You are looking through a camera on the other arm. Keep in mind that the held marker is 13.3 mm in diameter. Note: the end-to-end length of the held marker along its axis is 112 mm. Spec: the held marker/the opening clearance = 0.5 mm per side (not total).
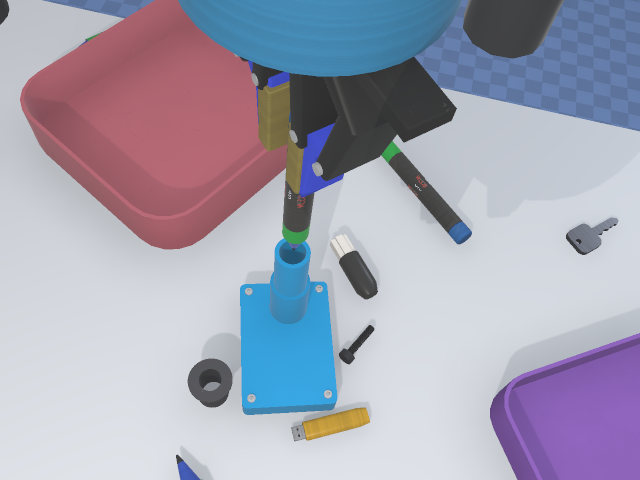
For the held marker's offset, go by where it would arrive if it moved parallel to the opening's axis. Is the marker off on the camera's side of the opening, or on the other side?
the other side
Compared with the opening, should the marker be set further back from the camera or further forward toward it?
Further forward
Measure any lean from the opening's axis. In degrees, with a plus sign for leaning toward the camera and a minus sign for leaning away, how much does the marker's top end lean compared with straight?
+2.5°
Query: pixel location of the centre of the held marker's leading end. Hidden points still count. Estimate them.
(293, 249)
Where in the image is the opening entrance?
(292, 252)
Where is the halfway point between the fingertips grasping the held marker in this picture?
(300, 154)
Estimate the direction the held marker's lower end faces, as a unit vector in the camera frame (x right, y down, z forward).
[-0.08, 0.45, 0.89]
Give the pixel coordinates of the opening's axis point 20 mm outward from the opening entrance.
(294, 233)
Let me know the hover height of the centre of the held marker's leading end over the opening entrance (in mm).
1 mm
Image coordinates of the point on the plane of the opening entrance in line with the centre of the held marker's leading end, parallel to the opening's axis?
(293, 250)
